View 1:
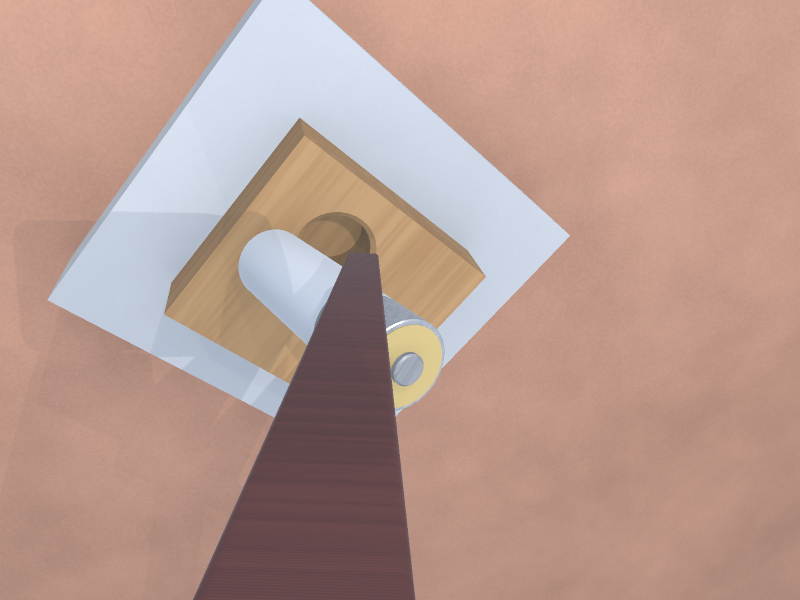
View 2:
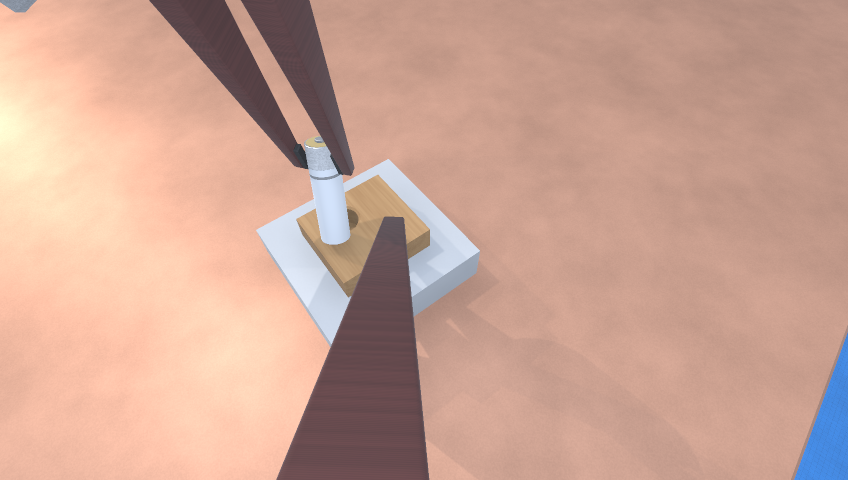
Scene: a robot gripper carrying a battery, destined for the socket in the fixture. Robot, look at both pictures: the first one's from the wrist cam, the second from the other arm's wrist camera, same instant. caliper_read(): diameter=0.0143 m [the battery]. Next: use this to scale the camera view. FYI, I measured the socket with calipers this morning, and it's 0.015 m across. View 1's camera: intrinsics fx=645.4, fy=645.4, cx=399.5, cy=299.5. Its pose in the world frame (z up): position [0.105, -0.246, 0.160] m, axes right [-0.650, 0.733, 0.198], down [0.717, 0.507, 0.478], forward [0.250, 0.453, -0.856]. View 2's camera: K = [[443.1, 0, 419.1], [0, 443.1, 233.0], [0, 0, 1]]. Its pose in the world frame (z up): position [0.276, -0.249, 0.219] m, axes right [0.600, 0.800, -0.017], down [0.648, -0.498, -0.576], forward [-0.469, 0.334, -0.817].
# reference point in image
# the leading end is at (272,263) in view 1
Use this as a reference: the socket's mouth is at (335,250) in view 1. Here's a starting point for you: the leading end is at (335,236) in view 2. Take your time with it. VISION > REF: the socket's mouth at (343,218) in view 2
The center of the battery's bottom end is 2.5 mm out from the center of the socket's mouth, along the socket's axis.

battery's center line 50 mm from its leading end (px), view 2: (320,141)

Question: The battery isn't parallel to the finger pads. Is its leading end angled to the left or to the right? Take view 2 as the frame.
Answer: right

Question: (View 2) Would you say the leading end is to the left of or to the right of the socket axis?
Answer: left

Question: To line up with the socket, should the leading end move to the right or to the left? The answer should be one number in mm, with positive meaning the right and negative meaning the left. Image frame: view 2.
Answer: +6
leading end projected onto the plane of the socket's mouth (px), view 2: (336,239)
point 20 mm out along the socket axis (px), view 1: (348,296)
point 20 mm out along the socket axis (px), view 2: (337,193)

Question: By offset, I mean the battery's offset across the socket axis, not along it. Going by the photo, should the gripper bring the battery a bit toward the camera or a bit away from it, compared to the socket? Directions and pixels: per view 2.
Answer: A bit away from the camera, 12 mm.

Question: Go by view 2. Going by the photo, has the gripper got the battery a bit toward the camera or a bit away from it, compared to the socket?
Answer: A bit toward the camera, 12 mm.
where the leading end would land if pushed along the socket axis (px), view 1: (271,258)

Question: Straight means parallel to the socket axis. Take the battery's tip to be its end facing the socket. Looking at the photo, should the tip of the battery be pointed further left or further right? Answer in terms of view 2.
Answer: It should be pointed further right.

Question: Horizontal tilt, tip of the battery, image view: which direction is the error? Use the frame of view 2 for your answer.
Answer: Left

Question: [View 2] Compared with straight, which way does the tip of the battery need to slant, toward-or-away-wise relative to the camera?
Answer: Away from the camera
